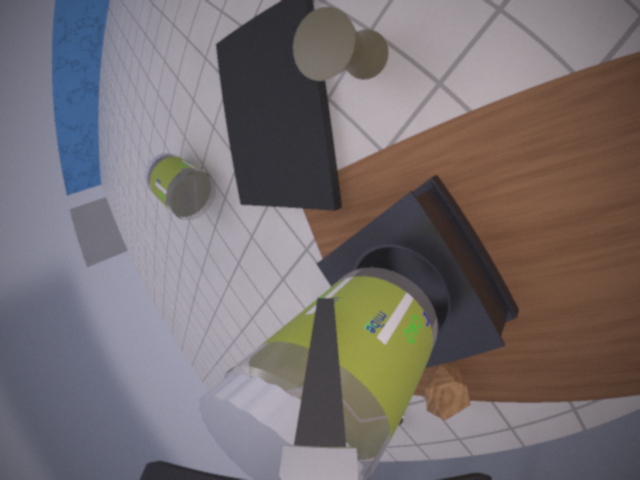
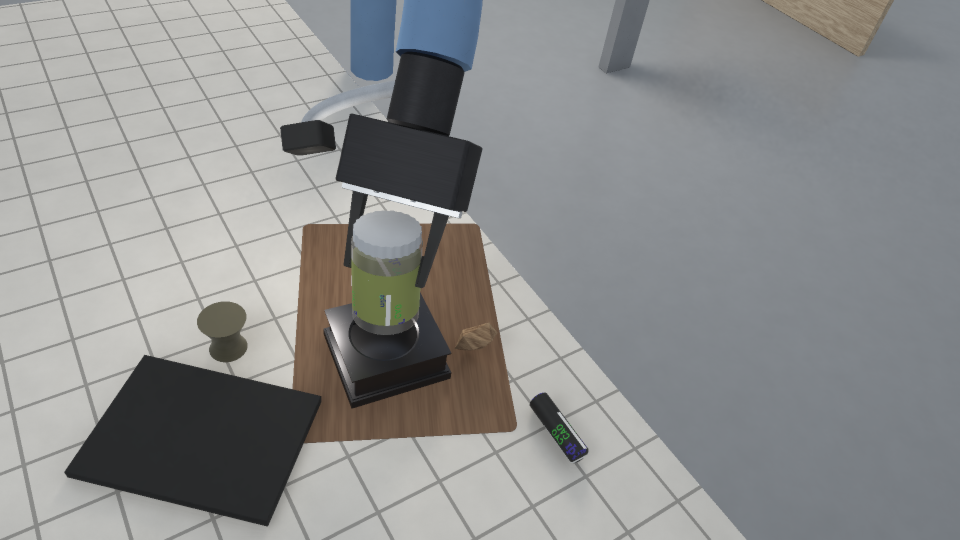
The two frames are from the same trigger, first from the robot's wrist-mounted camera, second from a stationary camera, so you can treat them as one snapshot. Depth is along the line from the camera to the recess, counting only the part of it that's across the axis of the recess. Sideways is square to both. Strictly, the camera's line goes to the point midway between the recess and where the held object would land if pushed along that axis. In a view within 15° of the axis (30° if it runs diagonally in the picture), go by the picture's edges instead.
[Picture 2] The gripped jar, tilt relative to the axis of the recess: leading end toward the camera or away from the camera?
Toward

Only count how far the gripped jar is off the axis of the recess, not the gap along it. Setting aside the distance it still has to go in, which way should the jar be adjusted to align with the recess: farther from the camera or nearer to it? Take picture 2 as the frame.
Nearer
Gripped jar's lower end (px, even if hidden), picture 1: (381, 320)
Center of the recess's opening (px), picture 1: (397, 297)
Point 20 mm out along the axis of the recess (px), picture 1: (380, 315)
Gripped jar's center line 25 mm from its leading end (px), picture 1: (361, 346)
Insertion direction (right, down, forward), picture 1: [0.65, -0.33, 0.68]
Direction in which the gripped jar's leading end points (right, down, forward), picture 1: [0.52, -0.30, 0.80]
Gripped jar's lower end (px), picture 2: (385, 314)
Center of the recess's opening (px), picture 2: (384, 332)
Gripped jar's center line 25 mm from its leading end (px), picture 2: (386, 293)
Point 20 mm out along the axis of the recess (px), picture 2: (384, 319)
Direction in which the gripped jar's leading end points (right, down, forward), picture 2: [-0.10, 0.81, 0.58]
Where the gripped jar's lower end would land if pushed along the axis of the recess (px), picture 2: (385, 330)
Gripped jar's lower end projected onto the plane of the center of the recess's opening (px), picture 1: (401, 299)

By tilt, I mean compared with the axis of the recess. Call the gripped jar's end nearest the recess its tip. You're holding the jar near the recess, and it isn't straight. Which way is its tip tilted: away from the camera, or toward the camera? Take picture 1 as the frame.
away

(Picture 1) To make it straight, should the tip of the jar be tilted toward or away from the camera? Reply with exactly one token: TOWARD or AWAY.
TOWARD
